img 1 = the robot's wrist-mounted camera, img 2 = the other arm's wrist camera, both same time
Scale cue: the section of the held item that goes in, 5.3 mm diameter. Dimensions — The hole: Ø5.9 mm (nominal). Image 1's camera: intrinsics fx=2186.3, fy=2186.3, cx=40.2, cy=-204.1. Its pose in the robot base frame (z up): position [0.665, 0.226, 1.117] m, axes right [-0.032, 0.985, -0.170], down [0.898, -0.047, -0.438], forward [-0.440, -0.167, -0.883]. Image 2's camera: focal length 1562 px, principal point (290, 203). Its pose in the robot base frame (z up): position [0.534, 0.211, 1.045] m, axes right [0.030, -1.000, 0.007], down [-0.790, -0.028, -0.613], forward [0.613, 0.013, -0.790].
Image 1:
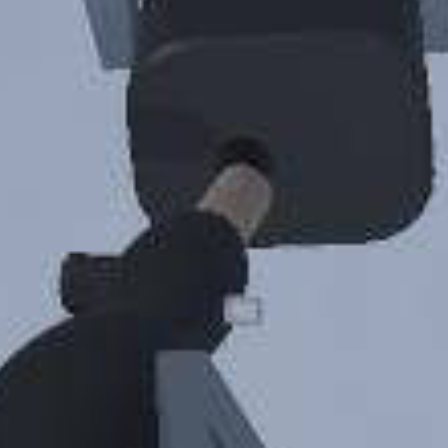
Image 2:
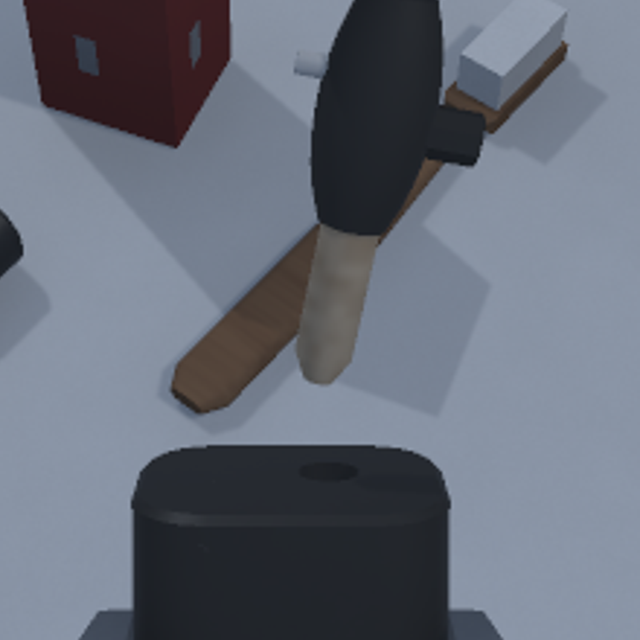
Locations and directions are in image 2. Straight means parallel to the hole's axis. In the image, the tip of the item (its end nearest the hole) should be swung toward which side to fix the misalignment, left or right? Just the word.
right

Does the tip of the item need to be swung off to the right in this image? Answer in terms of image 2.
Yes.

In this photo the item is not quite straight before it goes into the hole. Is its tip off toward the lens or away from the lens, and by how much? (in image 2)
Away from the lens, 9°

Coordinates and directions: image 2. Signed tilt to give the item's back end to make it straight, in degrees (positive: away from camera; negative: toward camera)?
+9°

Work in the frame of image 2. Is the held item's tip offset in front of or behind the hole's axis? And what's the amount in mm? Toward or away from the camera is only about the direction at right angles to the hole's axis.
In front, 3 mm

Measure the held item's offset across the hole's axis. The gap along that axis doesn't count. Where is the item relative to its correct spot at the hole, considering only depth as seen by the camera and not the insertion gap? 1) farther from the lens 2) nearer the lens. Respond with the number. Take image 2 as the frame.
2
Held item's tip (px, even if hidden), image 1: (249, 184)
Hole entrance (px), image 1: (243, 164)
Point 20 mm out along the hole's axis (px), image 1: (236, 274)
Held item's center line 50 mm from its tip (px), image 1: (83, 427)
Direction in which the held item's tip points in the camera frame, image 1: [0.32, -0.17, 0.93]
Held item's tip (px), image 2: (318, 378)
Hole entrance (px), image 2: (328, 471)
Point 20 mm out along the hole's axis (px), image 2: (329, 262)
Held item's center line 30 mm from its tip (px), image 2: (386, 61)
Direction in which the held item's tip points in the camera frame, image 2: [-0.19, 0.94, 0.28]
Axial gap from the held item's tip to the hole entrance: 10 mm
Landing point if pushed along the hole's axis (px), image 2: (317, 481)
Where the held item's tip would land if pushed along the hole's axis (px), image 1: (252, 134)

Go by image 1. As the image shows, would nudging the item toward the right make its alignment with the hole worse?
Yes
